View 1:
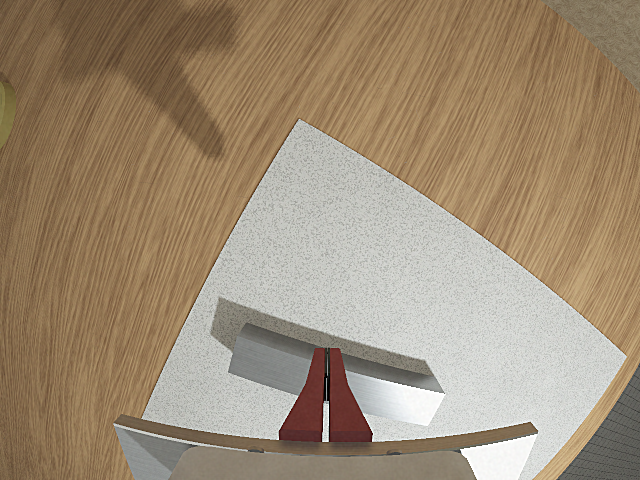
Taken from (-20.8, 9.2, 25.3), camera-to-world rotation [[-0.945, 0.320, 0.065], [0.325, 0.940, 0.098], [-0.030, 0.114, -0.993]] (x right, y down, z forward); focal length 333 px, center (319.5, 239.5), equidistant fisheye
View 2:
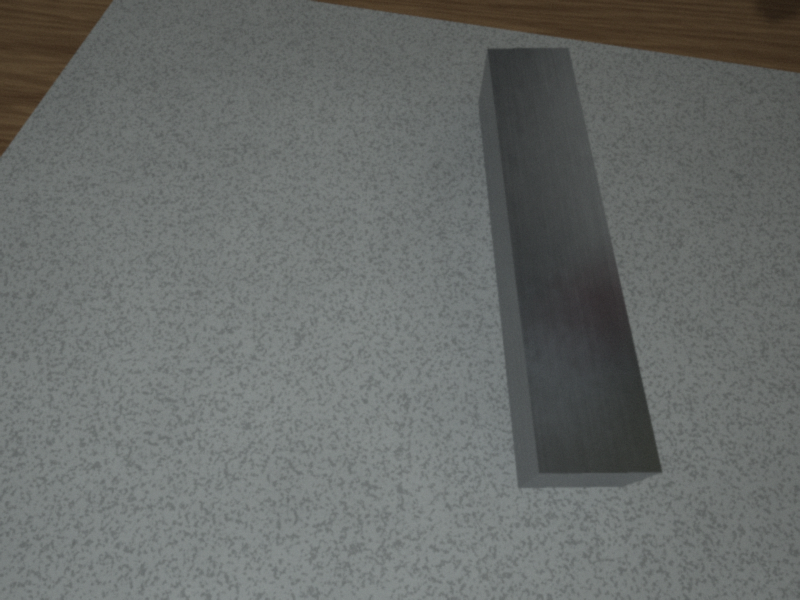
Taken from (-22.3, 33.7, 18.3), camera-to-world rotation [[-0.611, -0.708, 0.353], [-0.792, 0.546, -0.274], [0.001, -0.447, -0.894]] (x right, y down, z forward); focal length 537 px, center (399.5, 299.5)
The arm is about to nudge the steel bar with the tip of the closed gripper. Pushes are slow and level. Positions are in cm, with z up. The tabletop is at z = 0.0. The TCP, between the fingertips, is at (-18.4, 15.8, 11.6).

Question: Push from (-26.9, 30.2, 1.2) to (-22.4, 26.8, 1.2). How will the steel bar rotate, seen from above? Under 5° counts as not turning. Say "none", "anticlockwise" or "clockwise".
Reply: none
